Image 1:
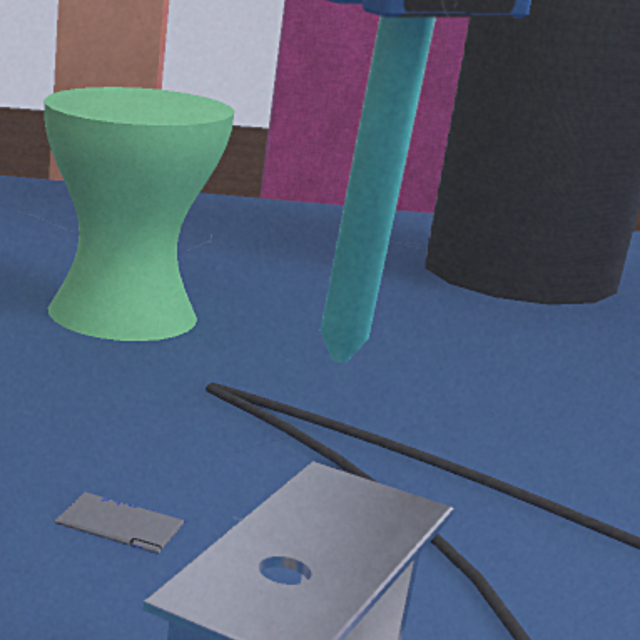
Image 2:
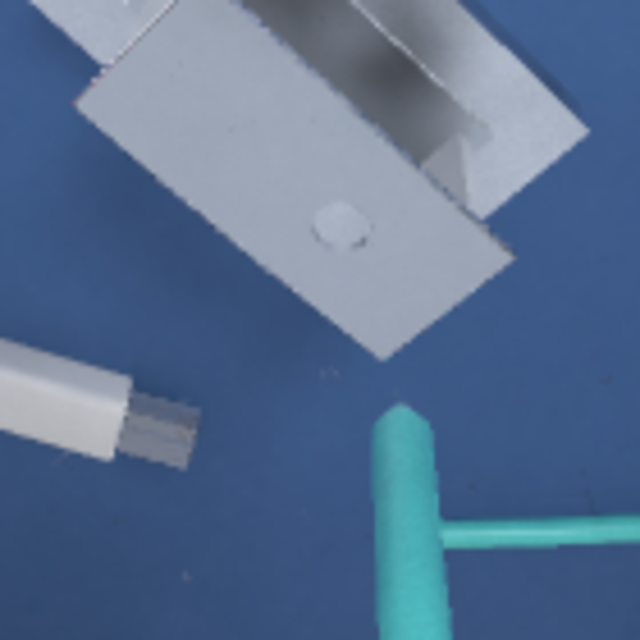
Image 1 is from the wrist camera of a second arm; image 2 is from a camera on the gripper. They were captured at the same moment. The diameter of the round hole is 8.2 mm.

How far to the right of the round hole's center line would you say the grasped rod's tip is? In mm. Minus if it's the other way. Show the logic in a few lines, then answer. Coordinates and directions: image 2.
Leading end at (400, 412), round hole at (341, 227)
Gap along the axis ≈ 38.4 mm
Pushed straight in, it lands at (394, 228)
Its miss has a component of 52.9 px to the right
Scale that way ≈ 7.31 px/mm
Offset = 52.9 / 7.31 = 7.2 mm
Answer: 7.2
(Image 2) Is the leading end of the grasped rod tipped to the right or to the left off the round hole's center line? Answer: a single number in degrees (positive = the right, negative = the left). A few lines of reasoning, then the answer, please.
Leading end at (400, 412)
30 mm back along its center line: (413, 617)
If it were straight, that would be at (406, 623)
The difference has a component of 7.7 px to the right
At about 11.13 px/mm, that's 7.7 / 11.13 = 0.7 mm
Its tail end leans asin(0.7 / 30) = 1° that way, so its leading end points to the left
Answer: -1
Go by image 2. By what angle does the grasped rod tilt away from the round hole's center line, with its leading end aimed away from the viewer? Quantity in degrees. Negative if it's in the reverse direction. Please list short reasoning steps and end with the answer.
Leading end at (400, 412)
30 mm back along its center line: (413, 617)
If it were straight, that would be at (406, 623)
The difference has a component of 5.3 px toward the viewer
At about 6.74 px/mm, that's 5.3 / 6.74 = 0.8 mm
Its tail end leans asin(0.8 / 30) = 2° that way, so its leading end points away from the viewer
Answer: 2
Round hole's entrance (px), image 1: (284, 570)
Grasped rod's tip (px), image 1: (339, 359)
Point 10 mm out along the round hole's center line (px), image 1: (293, 514)
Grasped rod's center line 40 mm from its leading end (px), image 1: (398, 61)
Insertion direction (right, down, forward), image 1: [-0.04, 0.91, 0.42]
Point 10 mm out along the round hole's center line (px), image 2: (340, 268)
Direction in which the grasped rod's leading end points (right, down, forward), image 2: [-0.04, -0.36, 0.93]
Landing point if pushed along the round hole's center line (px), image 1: (300, 596)
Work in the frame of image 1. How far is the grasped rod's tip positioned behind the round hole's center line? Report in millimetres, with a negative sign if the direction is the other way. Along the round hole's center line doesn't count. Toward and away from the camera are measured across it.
-6.6
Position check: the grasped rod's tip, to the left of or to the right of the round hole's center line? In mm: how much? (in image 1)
Right, 3.0 mm
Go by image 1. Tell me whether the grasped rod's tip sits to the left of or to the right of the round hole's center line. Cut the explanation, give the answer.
Right
